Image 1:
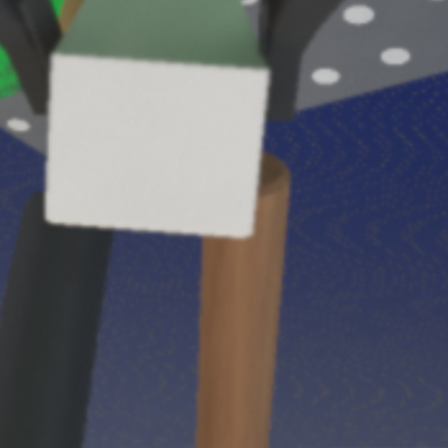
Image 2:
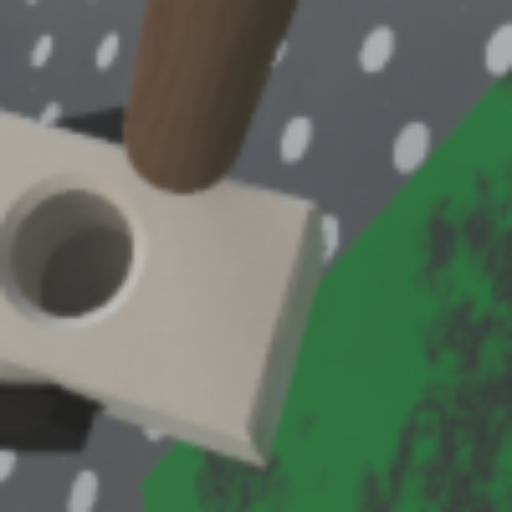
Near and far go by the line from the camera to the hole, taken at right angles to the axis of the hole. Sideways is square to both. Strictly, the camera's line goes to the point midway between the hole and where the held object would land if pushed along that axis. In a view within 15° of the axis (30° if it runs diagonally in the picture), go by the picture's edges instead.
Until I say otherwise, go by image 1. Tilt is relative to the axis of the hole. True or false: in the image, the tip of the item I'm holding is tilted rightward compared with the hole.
False
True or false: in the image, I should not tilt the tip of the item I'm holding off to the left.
True
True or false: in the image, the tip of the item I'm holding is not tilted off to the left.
False
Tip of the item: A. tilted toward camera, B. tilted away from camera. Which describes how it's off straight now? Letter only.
A
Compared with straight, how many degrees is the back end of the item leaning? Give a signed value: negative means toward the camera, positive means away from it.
+10.9°
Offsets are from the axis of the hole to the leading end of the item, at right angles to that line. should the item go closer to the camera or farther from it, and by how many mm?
closer to the camera, 8.4 mm
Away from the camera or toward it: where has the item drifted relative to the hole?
Away from it
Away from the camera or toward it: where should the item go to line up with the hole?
Toward it
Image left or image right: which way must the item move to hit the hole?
Image left
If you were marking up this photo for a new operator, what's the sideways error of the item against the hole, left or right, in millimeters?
Right, 12.8 mm
